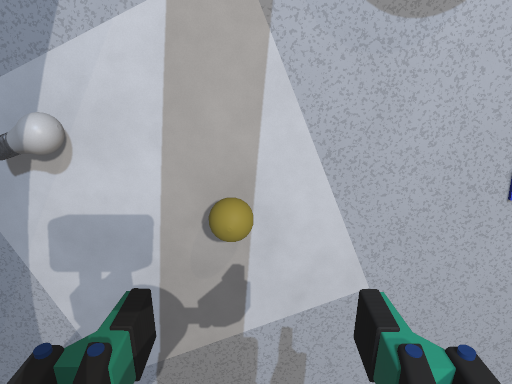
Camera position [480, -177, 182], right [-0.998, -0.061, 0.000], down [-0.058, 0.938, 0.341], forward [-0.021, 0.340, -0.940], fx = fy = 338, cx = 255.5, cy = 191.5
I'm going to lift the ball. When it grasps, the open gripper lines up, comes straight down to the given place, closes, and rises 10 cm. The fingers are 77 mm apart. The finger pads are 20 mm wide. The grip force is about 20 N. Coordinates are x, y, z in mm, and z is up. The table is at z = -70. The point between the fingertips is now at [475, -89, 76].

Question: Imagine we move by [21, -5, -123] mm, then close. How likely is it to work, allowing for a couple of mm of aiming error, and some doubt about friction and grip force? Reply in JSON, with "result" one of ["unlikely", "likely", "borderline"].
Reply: {"result": "unlikely"}
